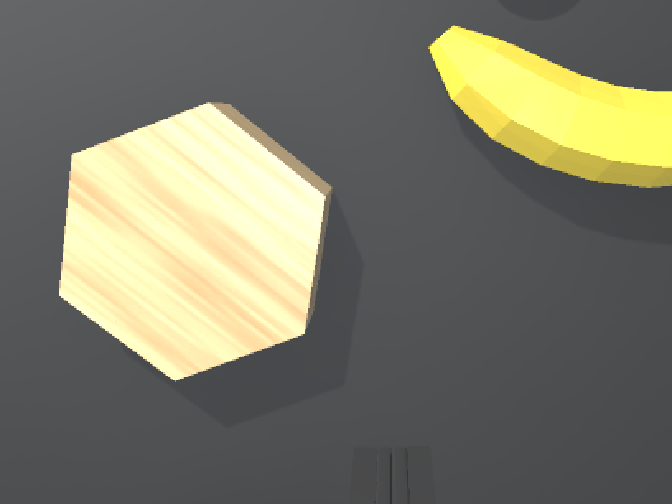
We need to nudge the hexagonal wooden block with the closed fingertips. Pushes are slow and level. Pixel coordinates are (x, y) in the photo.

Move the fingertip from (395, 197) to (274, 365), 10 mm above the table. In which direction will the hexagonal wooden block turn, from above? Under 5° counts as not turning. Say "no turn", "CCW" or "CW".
CW

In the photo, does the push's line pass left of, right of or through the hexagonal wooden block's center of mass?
Right of it

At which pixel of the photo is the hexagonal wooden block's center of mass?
(202, 239)

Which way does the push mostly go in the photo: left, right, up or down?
down
